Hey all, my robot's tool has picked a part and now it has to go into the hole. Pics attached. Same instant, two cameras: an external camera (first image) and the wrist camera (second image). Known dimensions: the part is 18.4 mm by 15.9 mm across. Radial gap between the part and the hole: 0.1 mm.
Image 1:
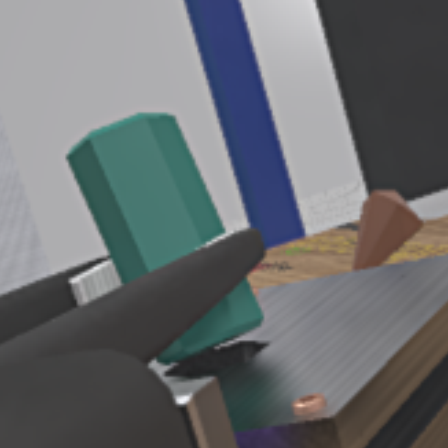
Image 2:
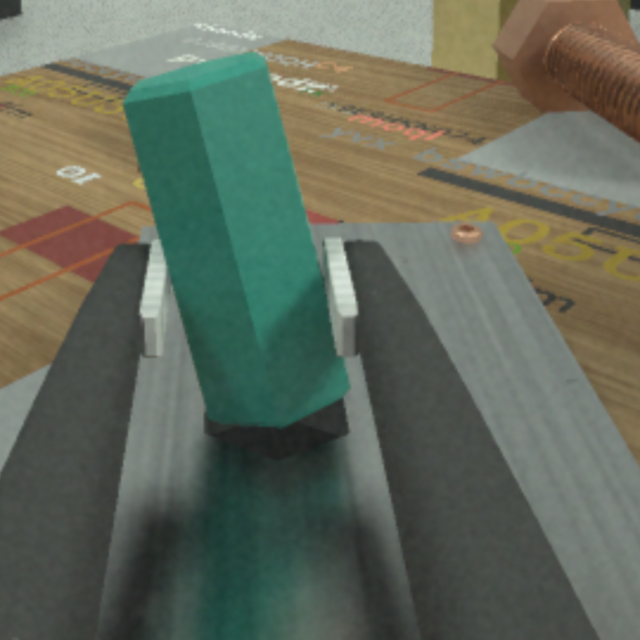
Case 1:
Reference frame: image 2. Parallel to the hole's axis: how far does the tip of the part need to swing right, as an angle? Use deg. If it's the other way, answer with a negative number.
-14

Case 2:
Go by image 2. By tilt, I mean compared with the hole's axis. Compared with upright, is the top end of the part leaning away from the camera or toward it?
away

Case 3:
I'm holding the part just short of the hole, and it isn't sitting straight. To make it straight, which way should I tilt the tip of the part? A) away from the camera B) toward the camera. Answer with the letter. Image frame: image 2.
A
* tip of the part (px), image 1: (214, 346)
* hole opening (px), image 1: (216, 358)
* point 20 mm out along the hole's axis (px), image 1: (181, 242)
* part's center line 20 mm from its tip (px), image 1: (164, 233)
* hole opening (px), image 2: (274, 408)
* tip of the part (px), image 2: (280, 394)
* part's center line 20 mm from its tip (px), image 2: (235, 227)
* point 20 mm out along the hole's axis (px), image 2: (271, 249)
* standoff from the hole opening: 2 mm
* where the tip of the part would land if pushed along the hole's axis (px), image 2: (281, 412)
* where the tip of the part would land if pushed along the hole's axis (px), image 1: (218, 359)

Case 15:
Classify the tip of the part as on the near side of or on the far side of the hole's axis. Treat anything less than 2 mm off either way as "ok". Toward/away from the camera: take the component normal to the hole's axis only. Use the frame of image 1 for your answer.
ok
